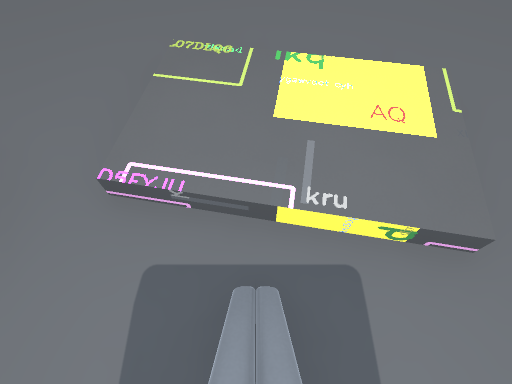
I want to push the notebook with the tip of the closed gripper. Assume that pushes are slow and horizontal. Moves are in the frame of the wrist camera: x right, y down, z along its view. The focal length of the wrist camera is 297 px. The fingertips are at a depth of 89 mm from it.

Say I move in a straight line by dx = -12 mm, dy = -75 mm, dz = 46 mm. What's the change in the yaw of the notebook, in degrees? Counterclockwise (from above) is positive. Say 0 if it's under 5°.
-34
